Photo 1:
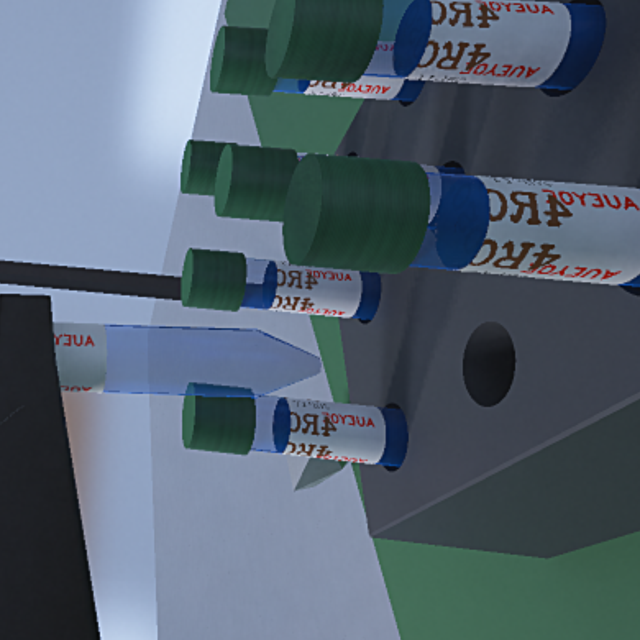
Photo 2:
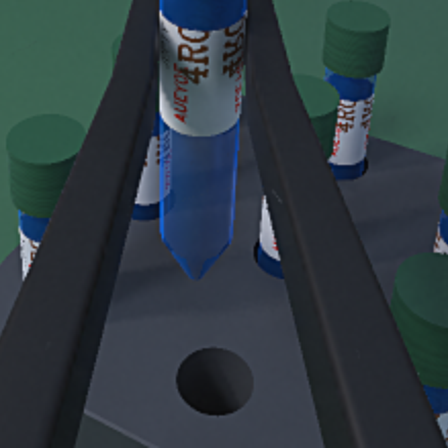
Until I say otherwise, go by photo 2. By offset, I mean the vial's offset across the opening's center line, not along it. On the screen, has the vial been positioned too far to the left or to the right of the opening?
It has been positioned too far to the left.
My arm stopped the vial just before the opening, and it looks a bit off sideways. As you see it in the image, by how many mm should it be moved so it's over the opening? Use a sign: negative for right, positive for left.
-5 mm
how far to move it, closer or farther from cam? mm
closer, 1 mm
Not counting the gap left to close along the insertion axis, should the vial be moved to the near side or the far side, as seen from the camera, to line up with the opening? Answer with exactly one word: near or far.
near
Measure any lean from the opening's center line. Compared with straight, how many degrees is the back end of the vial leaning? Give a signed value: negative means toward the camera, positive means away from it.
-6°
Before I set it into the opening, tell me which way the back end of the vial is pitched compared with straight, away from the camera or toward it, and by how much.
Toward the camera by 6°
